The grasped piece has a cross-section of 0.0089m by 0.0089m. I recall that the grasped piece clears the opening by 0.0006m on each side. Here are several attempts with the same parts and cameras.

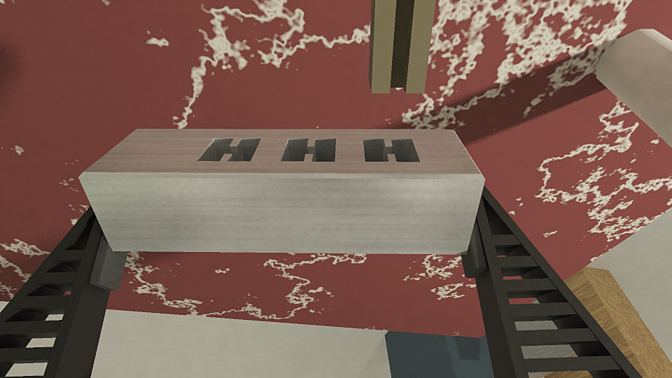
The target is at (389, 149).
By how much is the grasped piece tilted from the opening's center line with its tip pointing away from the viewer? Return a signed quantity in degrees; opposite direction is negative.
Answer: 0
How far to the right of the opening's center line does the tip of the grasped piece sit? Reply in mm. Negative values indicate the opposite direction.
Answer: -0.1
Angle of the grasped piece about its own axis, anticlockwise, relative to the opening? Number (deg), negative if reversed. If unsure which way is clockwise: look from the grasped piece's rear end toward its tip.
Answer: 0
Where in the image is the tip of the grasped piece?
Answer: (394, 85)

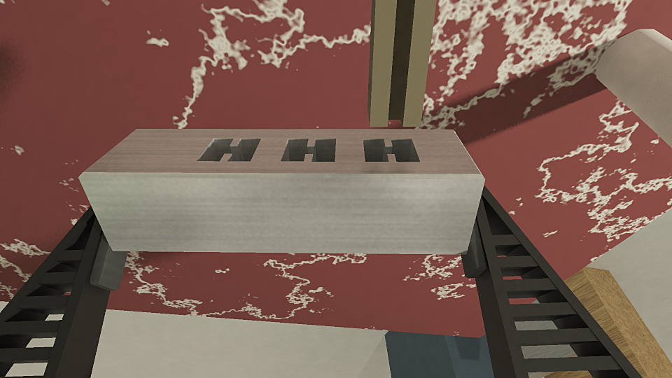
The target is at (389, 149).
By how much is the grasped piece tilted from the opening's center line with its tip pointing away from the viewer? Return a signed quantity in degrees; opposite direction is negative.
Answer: 0
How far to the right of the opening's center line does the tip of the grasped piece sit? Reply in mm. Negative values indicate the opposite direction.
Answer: 0.0
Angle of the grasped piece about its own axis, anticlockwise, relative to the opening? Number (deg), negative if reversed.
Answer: 0
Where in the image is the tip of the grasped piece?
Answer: (392, 117)

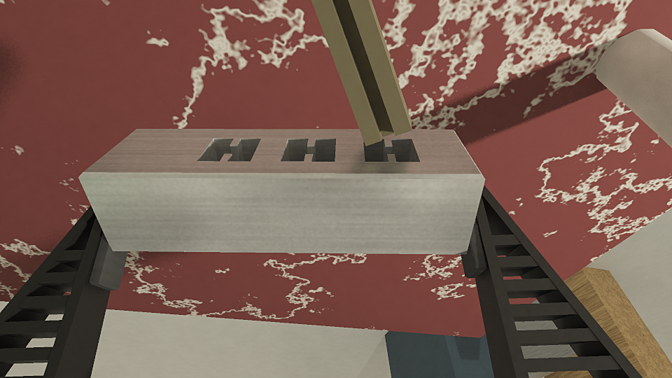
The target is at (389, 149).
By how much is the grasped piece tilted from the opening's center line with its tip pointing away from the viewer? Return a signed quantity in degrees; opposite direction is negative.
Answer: -12
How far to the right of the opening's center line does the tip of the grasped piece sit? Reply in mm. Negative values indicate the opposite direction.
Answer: -0.3
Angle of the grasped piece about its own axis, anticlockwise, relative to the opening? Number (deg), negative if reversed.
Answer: -7
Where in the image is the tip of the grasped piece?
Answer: (389, 133)

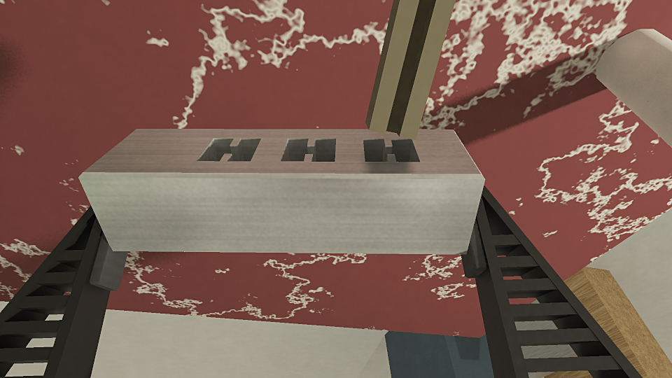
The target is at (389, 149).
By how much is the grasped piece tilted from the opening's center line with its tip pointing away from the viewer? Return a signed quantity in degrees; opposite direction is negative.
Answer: -14
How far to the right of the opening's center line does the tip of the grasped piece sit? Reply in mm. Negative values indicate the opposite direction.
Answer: -0.4
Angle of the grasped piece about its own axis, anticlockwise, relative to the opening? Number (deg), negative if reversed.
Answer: 0
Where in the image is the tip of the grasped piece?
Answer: (389, 130)

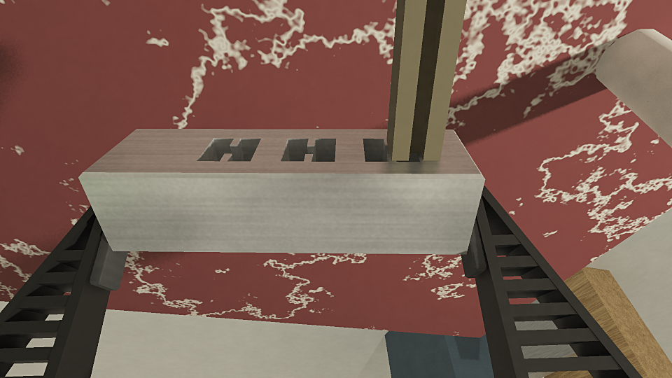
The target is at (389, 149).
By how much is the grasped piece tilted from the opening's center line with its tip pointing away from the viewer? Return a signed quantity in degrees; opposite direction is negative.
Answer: 0
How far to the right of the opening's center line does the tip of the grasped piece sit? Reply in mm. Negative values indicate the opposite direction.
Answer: 4.3
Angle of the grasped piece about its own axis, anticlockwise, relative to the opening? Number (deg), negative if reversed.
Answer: 1
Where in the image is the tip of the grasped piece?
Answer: (411, 149)

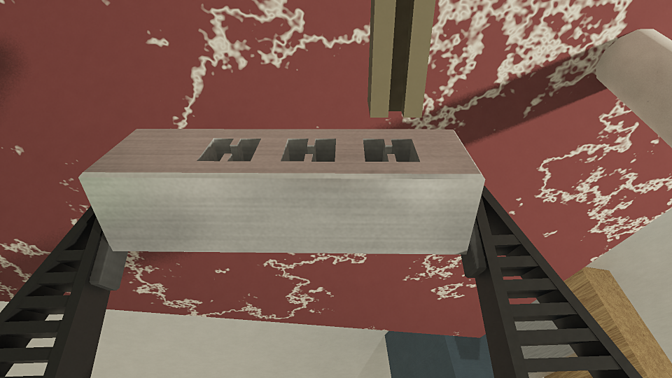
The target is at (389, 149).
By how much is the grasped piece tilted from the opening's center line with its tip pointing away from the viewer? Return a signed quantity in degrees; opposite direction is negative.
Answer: -1
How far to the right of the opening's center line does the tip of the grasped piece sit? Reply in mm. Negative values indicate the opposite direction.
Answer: 0.0
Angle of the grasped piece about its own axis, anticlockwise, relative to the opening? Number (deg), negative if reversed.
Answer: 0
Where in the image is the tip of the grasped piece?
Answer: (392, 108)

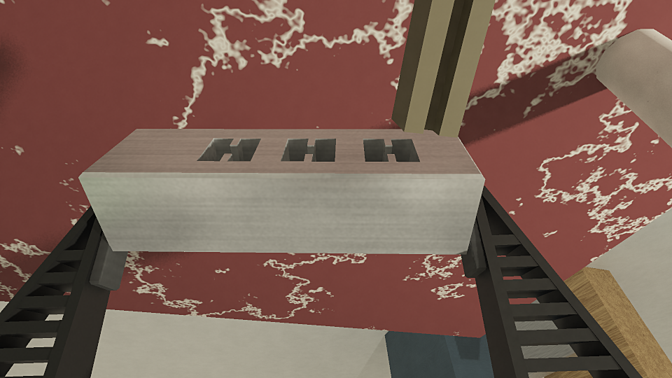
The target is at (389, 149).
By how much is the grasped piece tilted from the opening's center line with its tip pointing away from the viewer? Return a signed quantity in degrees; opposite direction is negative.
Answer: -10
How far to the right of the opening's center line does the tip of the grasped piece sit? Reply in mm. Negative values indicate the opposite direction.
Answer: 5.4
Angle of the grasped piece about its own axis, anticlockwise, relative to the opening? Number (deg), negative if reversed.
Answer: 6
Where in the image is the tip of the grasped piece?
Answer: (422, 127)

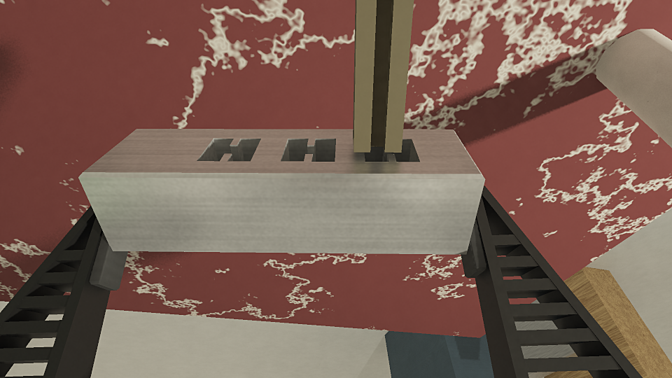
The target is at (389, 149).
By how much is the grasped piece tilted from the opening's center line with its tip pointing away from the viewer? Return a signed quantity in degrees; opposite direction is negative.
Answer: -6
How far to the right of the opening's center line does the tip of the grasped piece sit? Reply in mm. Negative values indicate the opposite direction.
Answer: -2.8
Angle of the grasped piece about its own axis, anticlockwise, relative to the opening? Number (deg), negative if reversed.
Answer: 0
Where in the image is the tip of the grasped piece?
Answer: (375, 144)
